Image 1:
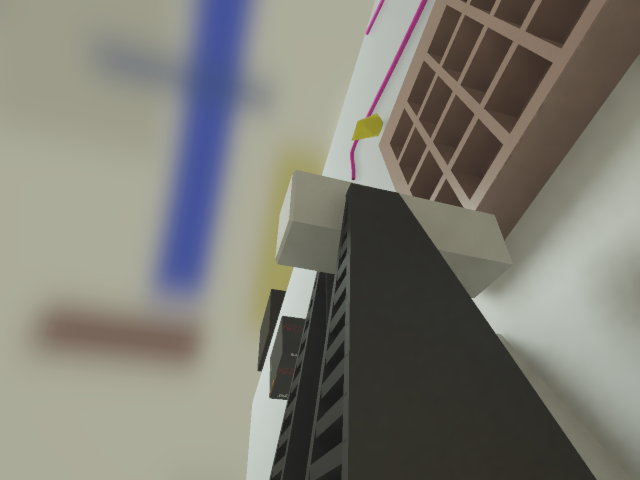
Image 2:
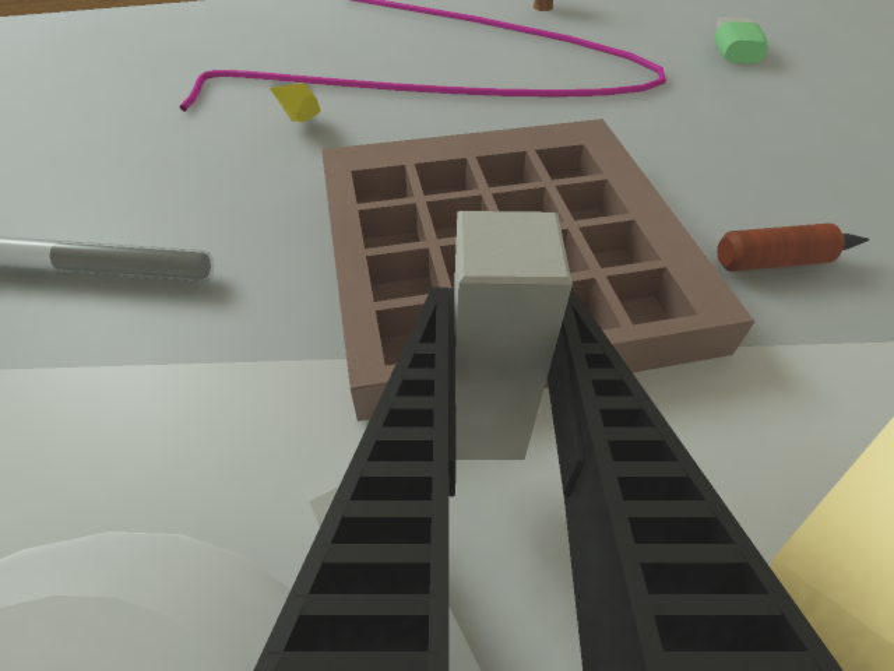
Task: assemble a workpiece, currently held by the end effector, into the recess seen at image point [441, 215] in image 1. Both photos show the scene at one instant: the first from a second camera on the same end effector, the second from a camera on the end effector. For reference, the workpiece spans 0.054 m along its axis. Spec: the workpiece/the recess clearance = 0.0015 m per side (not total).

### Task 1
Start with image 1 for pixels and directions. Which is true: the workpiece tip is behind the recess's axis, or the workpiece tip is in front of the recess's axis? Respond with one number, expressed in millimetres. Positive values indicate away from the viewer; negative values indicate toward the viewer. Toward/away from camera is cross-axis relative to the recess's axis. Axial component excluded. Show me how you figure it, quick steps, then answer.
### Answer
Image 1: tip at x=486, y=257, recess at x=441, y=215
Image 2: tip at x=485, y=428, recess at x=415, y=331
Let g be the gap along the axis, d the offset away from image 1's camera, and s the offset downward in image 1
s ≈ 9.6 mm
In image 1 it looks -13.4 mm out along the axis: 0.88 g + 0.47 d - 0.02 s = -13.4
In image 2 it looks 14.3 mm across the axis (right is positive): -0.64 d - 0.77 s = 14.3
Solving: g = 3.1 mm, d = -33.9 mm
=> -33.9

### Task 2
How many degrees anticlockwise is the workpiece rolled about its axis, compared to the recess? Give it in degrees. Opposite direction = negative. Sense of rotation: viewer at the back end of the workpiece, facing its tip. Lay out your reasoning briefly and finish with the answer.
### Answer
Across its tip, its midline runs from x=479, y=236 to x=494, y=280
Matched to the recess, that would run from x=476, y=240 to x=497, y=276
So it's rolled about 12° clockwise
=> -12

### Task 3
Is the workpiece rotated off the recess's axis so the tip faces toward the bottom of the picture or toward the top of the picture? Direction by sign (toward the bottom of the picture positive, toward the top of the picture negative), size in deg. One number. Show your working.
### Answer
Tip at x=486, y=257
50 mm back along its center line: x=300, y=220
If it were straight, that would be at x=300, y=222
The difference has a component of 2.1 px toward the top of the picture
At about 4.26 px/mm, that's 2.1 / 4.26 = 0.5 mm
Its back end leans asin(0.5 / 50) = 1° that way, so its tip points toward the bottom of the picture
=> 1

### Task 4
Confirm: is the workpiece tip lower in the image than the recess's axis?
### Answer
Yes

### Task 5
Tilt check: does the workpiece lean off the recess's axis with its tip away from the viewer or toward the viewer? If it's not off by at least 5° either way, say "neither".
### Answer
neither
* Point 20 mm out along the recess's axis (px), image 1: x=388, y=204
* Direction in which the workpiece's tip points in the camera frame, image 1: [0.96, 0.18, 0.21]
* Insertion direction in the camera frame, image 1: [0.96, 0.17, 0.21]
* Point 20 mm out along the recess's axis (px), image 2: x=412, y=276
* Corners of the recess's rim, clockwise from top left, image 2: x=375, y=310, x=443, y=300, x=458, y=353, x=385, y=365
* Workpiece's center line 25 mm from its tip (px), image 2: x=495, y=361
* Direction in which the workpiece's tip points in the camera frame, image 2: [-0.02, 0.64, 0.77]
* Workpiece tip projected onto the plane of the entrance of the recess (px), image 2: x=484, y=435
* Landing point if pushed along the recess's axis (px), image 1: x=496, y=259
